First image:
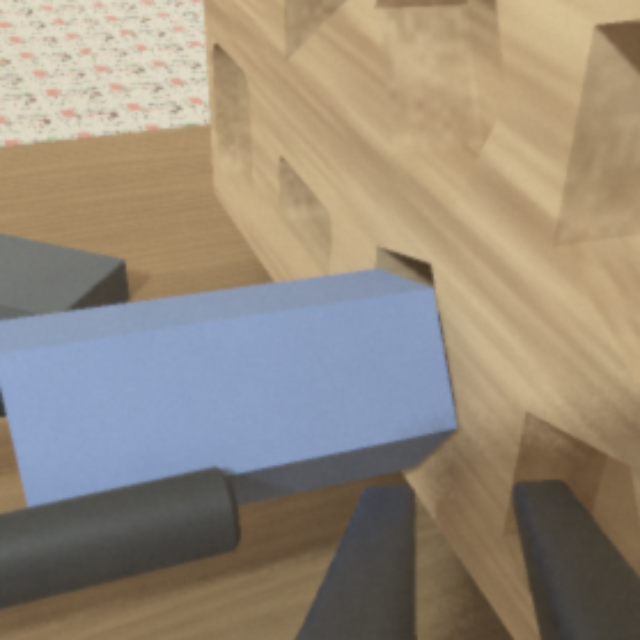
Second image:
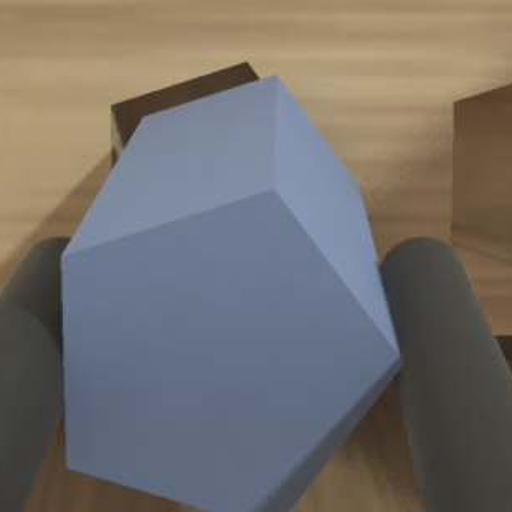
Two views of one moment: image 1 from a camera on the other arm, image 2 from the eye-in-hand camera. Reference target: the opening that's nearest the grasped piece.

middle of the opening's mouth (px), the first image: (407, 345)
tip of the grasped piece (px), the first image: (409, 366)
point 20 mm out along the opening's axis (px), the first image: (295, 364)
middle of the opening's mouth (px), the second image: (210, 175)
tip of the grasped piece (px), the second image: (240, 185)
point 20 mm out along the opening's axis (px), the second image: (200, 214)
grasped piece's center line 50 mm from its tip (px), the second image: (223, 312)
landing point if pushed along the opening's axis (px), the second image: (240, 182)
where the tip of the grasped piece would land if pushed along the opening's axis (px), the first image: (418, 364)
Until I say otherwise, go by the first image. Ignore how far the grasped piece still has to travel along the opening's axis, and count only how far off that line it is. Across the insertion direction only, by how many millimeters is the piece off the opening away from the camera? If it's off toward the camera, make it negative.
-3.3 mm
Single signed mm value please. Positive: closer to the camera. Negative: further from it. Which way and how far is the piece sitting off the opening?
3.3
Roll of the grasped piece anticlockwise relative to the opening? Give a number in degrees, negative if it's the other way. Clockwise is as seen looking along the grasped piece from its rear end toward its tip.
0
